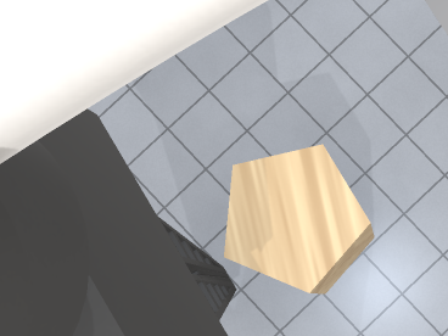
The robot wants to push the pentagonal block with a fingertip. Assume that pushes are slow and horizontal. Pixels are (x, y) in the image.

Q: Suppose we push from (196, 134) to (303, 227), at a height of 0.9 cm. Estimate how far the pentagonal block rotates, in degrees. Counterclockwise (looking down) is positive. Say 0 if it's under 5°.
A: 0
